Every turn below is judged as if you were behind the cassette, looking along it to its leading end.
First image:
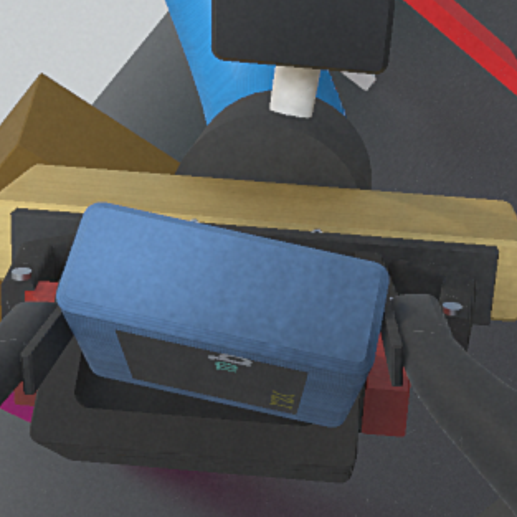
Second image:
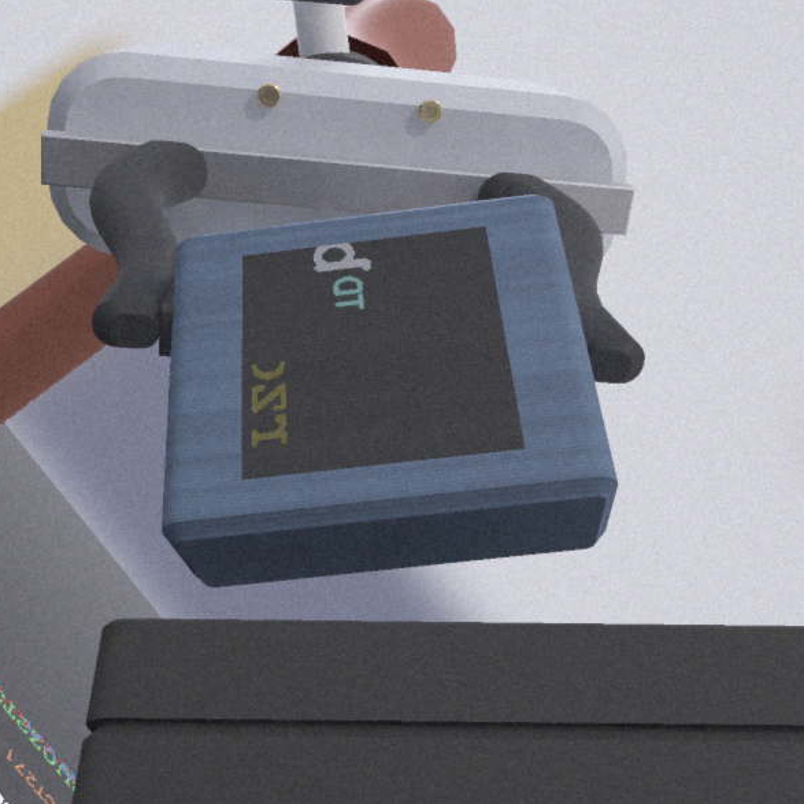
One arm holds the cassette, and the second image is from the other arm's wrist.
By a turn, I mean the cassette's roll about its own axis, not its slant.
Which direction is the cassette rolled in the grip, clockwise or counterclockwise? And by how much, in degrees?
13° clockwise
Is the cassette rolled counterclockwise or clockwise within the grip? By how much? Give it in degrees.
13° clockwise
